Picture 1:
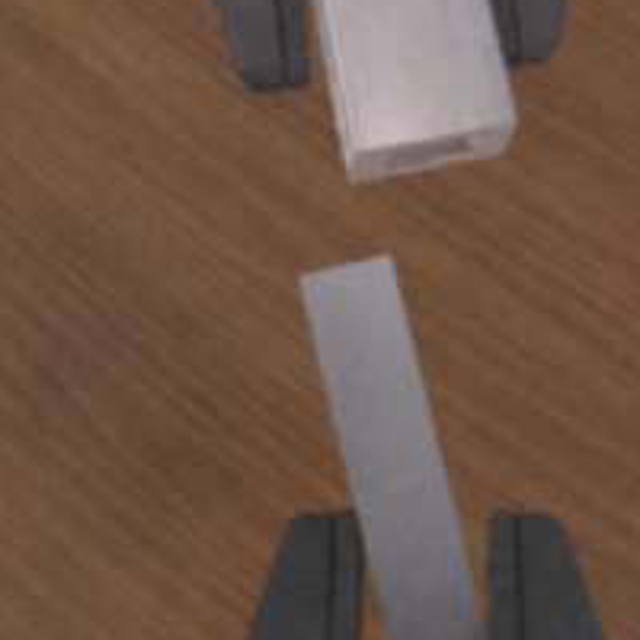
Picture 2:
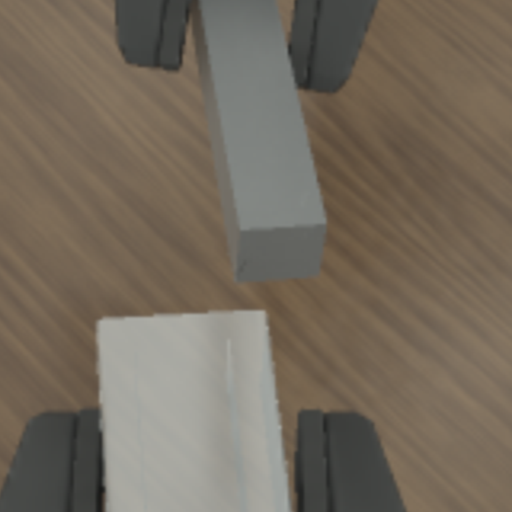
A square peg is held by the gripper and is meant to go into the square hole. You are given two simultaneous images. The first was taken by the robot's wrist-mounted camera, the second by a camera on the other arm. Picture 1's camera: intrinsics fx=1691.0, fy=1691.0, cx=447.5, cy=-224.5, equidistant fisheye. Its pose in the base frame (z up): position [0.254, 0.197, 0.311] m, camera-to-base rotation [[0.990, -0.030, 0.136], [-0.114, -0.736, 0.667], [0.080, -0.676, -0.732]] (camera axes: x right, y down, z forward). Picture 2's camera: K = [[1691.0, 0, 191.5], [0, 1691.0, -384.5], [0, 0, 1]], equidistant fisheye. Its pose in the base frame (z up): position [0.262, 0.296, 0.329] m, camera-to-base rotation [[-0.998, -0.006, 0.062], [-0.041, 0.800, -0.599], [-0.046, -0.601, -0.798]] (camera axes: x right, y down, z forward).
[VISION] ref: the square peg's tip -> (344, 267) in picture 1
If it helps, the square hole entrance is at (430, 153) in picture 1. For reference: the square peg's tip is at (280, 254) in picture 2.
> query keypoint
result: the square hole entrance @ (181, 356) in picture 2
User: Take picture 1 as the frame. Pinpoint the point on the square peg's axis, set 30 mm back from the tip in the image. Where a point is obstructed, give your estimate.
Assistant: (434, 622)
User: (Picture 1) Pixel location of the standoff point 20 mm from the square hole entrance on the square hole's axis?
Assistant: (483, 386)
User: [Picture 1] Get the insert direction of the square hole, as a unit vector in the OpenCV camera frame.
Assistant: [-0.21, -0.90, 0.39]
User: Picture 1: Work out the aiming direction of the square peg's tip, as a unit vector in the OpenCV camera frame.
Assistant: [-0.24, -0.92, 0.31]
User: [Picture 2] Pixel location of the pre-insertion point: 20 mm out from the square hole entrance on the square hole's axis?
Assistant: (164, 166)
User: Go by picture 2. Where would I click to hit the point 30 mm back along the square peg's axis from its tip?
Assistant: (233, 15)
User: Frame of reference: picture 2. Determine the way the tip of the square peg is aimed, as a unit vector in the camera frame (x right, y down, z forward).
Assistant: [0.12, 0.50, -0.86]
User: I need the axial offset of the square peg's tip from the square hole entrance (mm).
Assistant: 8.3 mm
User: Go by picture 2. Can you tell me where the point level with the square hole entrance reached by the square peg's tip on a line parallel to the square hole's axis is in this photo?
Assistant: (291, 336)
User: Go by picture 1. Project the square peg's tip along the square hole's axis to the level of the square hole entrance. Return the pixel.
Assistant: (324, 169)
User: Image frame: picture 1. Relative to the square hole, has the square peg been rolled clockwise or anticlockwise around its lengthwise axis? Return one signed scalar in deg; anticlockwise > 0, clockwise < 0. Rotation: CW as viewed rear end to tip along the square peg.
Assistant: 2
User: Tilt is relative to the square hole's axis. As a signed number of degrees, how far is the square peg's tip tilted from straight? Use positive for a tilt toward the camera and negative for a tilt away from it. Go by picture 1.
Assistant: +5°
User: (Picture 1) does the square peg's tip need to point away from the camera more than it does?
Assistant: yes
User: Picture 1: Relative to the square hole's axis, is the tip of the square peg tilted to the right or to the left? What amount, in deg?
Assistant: left, 2 deg
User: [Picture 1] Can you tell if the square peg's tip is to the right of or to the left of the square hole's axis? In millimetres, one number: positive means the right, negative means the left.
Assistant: -8.9
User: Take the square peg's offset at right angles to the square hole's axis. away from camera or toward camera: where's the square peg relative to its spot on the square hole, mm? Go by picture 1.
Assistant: toward camera, 2.7 mm
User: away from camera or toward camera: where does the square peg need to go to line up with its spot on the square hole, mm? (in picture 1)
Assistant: away from camera, 2.7 mm
